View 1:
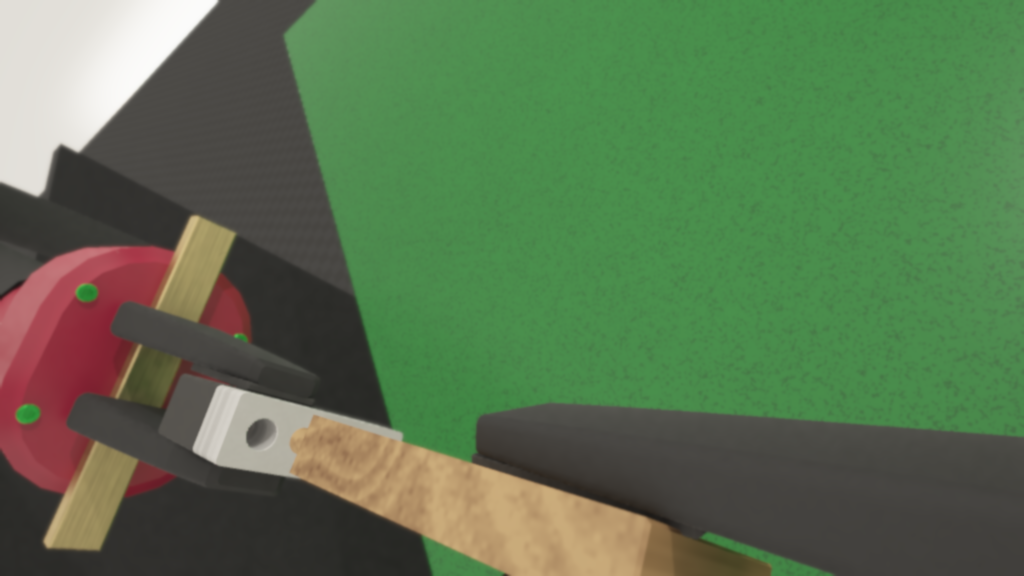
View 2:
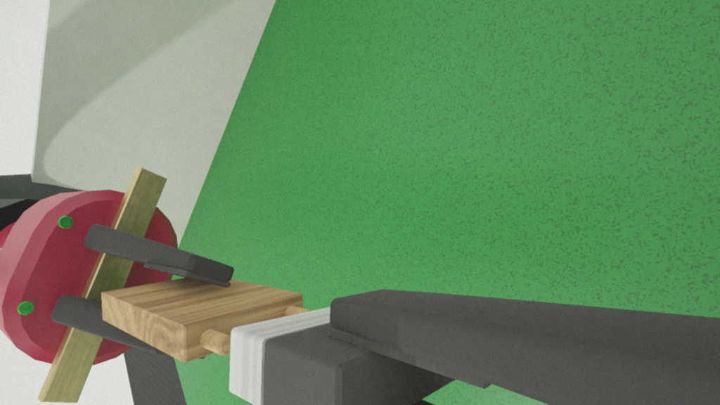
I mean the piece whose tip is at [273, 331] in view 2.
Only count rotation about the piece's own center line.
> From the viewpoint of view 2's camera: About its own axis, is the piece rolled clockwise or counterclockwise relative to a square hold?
counterclockwise
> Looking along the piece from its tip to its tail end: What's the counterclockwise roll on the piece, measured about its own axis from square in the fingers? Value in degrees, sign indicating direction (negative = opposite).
23
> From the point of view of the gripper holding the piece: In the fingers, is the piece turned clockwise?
yes
